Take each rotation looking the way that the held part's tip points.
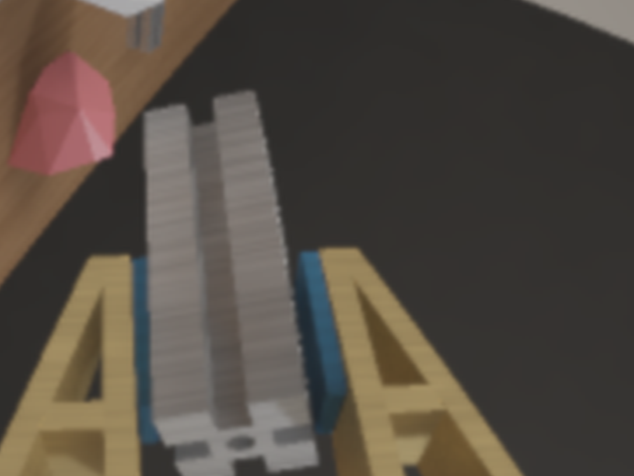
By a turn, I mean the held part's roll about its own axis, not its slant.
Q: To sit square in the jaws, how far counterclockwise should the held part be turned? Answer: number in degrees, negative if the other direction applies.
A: -14

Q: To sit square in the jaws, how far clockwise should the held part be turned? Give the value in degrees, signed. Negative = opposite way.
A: 14
